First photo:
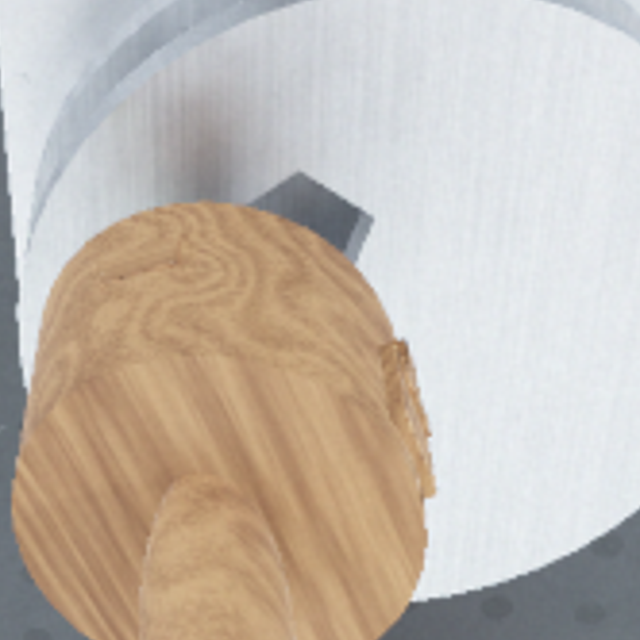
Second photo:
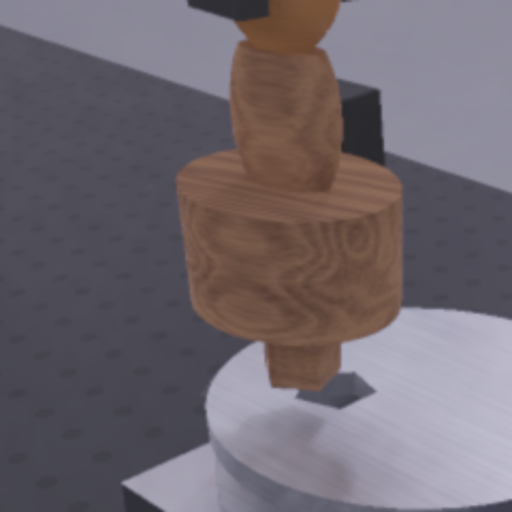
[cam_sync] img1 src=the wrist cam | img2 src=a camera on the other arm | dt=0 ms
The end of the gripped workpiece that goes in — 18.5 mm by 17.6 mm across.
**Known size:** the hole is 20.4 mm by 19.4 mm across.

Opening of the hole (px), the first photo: (297, 241)
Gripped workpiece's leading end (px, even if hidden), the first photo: (220, 277)
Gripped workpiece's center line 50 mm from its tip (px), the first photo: (220, 563)
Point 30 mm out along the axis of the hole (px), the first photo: (320, 373)
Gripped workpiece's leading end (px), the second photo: (301, 373)
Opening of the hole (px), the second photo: (334, 389)
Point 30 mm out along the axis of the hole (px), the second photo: (329, 273)
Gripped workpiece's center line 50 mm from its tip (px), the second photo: (288, 163)
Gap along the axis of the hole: 8.2 mm
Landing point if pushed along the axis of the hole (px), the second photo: (303, 403)
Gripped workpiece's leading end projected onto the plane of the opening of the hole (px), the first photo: (217, 244)
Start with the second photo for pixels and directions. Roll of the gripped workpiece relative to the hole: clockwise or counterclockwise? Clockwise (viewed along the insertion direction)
Counterclockwise
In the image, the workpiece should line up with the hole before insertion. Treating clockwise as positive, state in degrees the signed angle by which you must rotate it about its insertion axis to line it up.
+20°
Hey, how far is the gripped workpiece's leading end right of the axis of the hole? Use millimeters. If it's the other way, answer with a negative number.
-7.8
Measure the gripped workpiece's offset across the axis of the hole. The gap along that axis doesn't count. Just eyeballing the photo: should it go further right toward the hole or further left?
It should go further right.
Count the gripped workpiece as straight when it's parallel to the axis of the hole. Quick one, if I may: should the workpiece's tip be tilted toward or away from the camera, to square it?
Toward
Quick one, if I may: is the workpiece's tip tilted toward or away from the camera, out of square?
Away
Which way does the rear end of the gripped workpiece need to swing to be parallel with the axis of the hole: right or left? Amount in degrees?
0 degrees
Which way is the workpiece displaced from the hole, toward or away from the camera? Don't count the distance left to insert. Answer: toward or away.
toward
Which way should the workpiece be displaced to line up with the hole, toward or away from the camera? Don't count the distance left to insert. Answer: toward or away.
away
